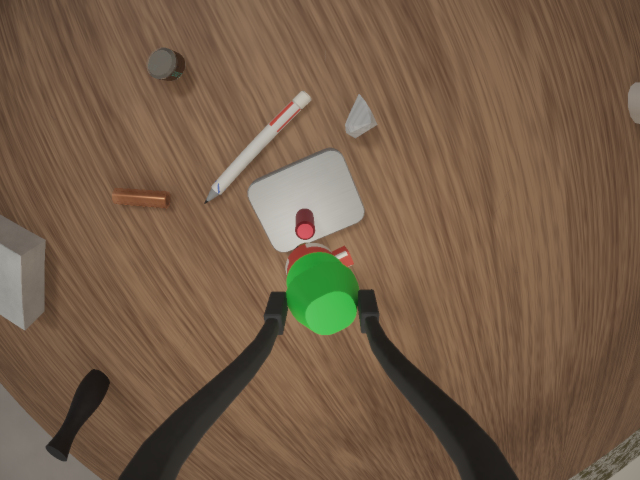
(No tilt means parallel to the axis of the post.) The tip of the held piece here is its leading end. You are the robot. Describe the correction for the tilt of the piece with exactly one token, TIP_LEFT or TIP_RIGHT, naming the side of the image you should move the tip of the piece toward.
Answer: TIP_RIGHT

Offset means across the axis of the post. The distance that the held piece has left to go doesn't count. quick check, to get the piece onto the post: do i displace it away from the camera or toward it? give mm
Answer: toward the camera, 5.1 mm
